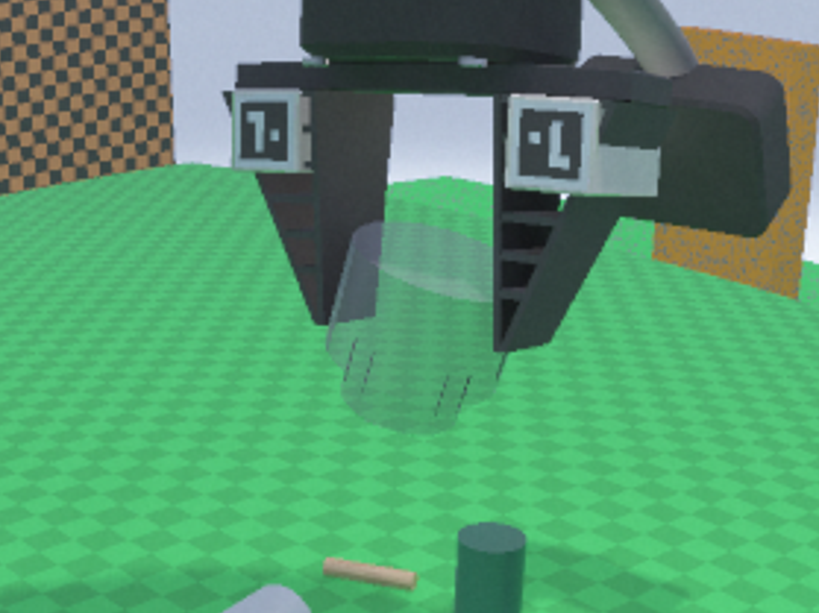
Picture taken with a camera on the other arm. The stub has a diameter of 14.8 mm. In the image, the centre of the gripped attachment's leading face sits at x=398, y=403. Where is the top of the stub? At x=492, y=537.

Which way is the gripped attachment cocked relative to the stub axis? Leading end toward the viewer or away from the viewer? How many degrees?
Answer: 8 degrees away
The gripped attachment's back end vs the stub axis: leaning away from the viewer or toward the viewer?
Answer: toward
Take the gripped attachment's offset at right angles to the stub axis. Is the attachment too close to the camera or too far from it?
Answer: Too far
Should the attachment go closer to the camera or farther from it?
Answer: Closer
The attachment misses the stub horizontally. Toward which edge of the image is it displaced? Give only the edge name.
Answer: left
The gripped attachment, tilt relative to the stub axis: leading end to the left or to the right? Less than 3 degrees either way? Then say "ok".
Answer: left
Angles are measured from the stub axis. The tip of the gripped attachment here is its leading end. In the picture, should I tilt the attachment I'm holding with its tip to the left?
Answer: No
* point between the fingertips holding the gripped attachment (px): x=429, y=332
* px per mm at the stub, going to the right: 4.7
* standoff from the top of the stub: 27 mm
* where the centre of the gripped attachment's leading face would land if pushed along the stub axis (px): x=396, y=522
